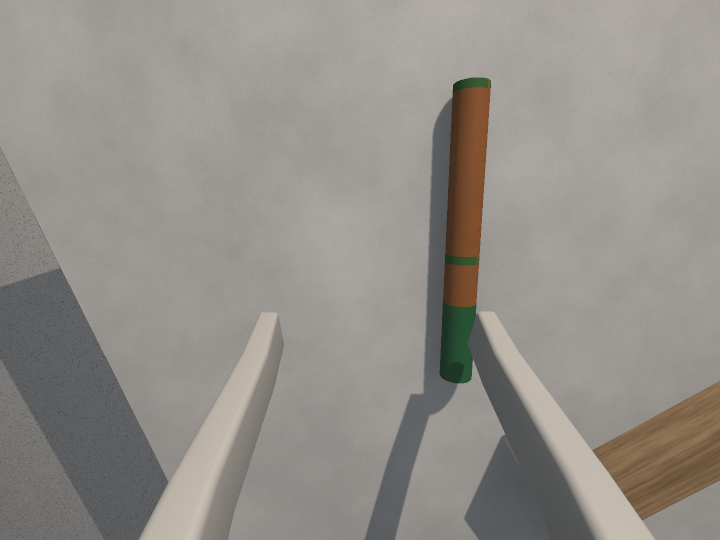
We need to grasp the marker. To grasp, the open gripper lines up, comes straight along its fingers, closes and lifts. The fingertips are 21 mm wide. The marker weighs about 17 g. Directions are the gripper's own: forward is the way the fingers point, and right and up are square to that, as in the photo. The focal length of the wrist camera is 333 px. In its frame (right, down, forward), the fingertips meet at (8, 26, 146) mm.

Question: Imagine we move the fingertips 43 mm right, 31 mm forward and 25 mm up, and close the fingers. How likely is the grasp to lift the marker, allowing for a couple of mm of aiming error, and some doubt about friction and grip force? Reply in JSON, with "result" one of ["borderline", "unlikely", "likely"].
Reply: {"result": "likely"}

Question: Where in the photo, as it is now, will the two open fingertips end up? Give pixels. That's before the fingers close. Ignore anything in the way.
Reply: (377, 244) and (553, 243)

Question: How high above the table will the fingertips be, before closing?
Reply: 11 mm

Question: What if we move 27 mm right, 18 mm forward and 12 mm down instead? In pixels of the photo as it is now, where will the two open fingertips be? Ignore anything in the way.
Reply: (343, 320) and (509, 319)

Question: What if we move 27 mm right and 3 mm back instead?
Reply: (342, 335) and (534, 334)

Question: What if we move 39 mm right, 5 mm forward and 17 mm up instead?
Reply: (370, 291) and (566, 291)

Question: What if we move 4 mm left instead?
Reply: (271, 330) and (462, 329)
